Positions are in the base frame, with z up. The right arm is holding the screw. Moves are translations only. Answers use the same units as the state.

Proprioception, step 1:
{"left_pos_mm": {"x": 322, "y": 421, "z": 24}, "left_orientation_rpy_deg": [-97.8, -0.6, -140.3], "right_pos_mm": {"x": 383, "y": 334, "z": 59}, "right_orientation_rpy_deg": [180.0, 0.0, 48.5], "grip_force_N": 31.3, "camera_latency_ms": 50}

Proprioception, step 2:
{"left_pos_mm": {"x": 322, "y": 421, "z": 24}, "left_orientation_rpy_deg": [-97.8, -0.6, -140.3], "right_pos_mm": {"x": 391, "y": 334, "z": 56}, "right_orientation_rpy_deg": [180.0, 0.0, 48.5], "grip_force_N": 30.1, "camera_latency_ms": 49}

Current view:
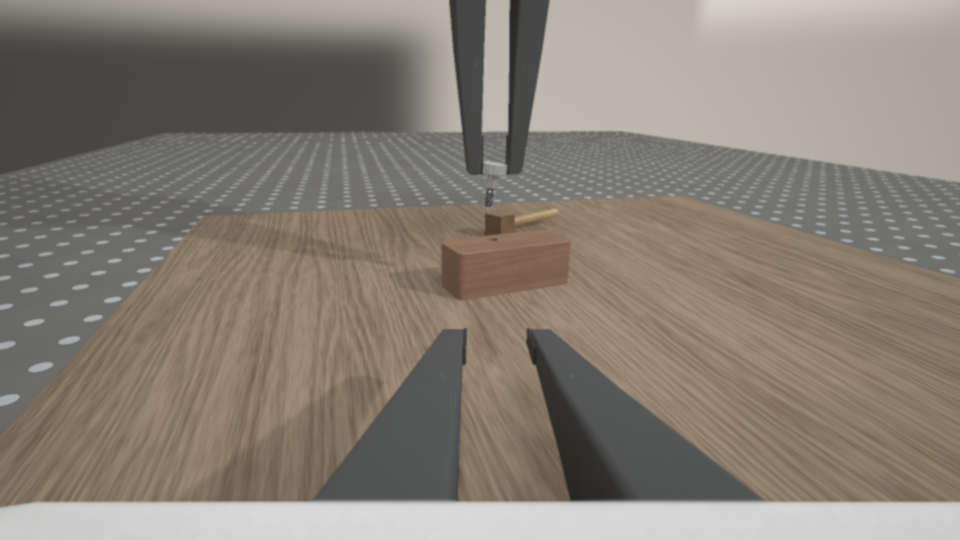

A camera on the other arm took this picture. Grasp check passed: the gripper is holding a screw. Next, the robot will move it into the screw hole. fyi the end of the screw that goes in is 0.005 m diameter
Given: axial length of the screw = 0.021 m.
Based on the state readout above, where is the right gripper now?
{"x": 391, "y": 334, "z": 56}
